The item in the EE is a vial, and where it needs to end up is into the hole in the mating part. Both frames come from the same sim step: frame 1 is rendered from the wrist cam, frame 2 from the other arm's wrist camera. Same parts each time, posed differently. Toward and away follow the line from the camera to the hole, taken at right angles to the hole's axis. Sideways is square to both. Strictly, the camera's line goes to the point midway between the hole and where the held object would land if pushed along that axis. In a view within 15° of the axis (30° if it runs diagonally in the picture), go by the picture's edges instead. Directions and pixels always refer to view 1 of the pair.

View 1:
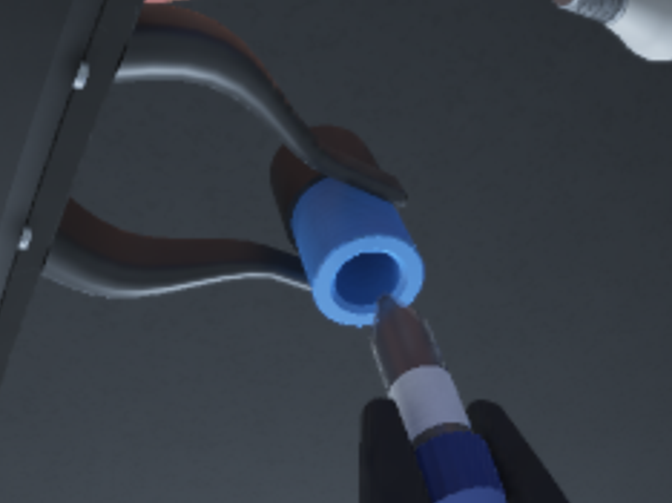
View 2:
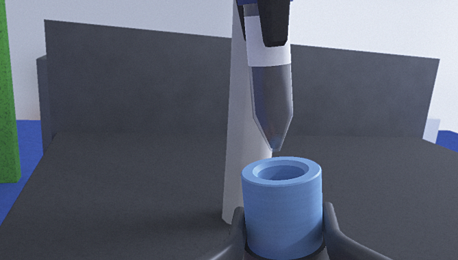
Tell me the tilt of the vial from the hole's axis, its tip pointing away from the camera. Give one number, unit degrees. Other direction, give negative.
0

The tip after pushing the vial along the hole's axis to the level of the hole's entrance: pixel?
(377, 279)

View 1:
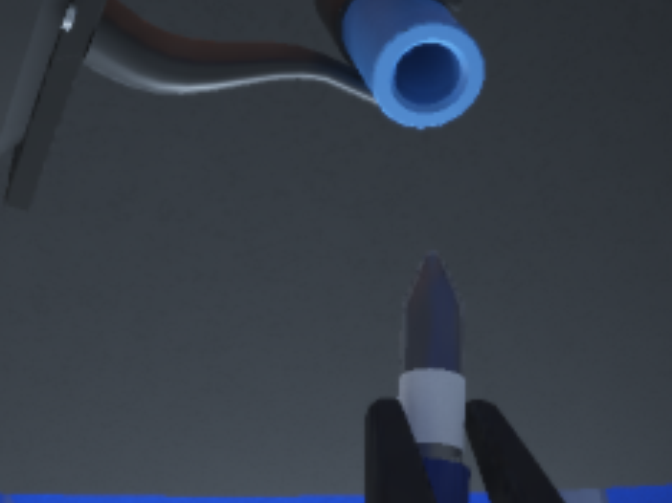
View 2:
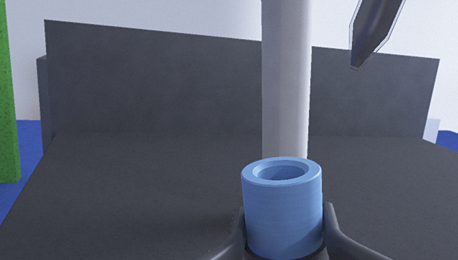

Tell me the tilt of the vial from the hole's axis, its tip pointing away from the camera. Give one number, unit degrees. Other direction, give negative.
-10

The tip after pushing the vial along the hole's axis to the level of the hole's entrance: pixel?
(393, 169)

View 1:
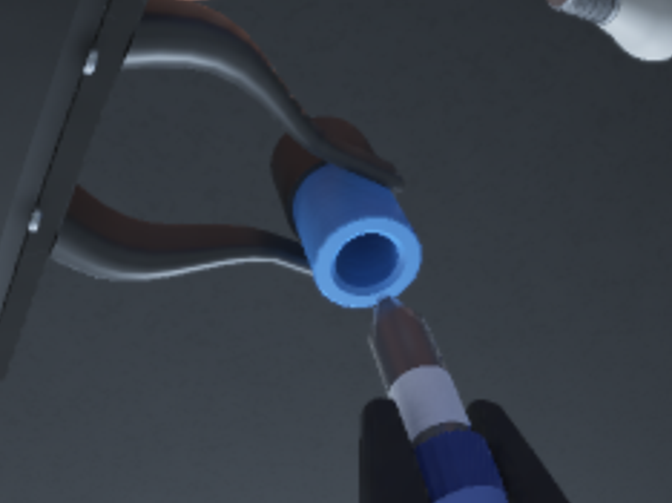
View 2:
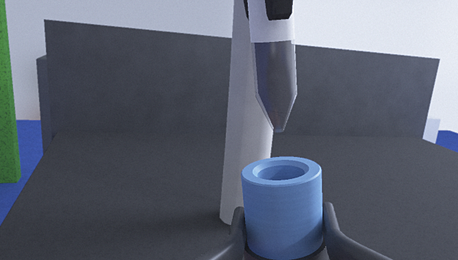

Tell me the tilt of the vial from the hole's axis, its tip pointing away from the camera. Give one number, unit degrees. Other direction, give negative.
0

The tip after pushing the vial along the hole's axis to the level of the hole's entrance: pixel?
(368, 264)
